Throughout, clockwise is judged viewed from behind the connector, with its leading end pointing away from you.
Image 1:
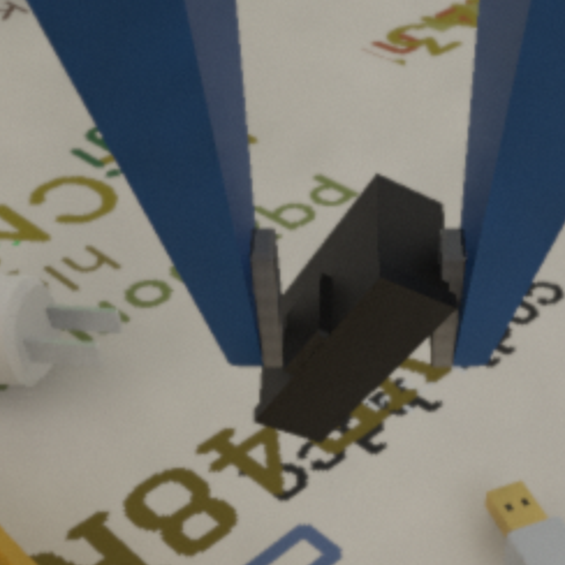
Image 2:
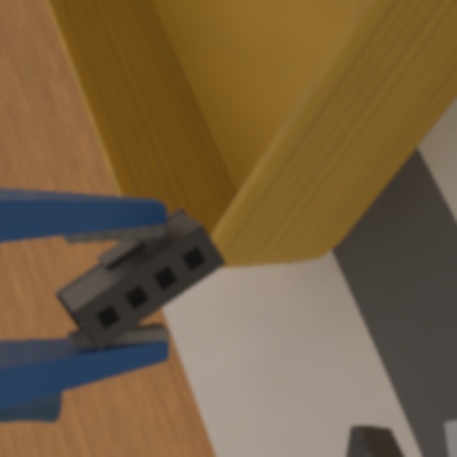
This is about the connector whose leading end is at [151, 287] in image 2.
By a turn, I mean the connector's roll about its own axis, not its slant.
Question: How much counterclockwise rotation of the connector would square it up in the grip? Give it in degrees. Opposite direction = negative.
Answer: +30
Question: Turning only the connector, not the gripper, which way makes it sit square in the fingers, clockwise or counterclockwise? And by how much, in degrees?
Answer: Counterclockwise, 30°
